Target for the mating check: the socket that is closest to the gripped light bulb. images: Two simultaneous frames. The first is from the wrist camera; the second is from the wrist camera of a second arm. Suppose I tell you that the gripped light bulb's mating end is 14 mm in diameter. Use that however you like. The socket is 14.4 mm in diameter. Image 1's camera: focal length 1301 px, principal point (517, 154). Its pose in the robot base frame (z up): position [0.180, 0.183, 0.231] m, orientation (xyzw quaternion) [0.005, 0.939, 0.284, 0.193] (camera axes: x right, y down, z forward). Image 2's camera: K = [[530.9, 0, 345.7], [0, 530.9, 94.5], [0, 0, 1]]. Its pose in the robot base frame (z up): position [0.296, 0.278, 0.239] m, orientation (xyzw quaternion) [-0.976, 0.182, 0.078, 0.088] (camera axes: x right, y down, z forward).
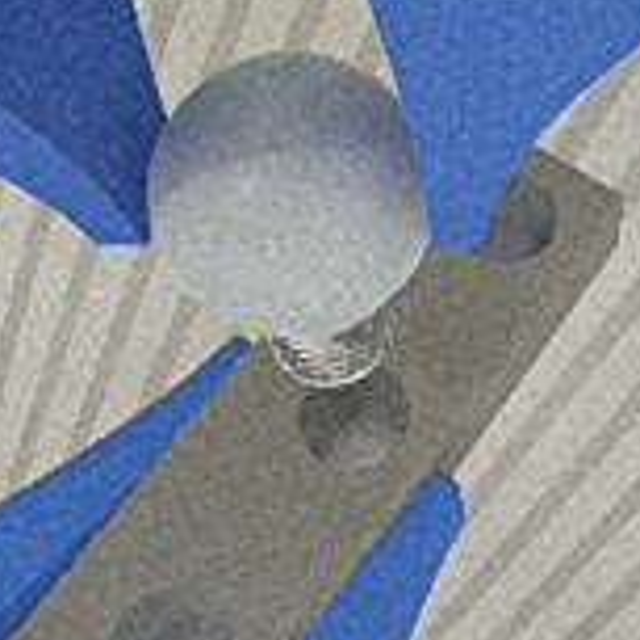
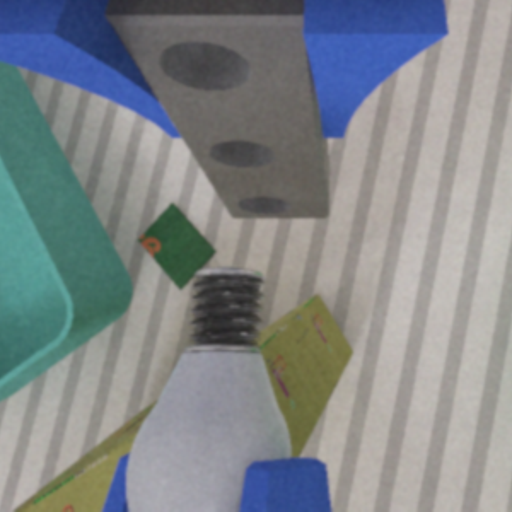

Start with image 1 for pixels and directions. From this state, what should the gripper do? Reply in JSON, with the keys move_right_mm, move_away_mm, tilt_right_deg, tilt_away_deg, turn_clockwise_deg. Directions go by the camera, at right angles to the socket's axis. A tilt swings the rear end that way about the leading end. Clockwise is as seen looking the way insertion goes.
{"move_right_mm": 0.0, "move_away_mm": -0.1, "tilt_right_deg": 0, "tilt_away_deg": 0, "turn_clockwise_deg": 0}
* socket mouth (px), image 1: (354, 414)
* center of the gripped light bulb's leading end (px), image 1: (331, 331)
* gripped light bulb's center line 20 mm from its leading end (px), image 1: (308, 245)
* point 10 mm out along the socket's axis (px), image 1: (345, 383)
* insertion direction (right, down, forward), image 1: [-0.01, 0.53, 0.85]
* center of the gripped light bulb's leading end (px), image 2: (230, 274)
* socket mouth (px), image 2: (242, 154)
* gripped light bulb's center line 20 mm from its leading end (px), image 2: (218, 392)
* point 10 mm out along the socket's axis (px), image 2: (238, 199)
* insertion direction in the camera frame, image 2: [0.00, -0.87, 0.50]
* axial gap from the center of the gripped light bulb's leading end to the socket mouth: 25.0 mm
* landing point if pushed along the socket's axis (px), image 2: (242, 155)
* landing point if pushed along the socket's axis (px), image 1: (354, 413)
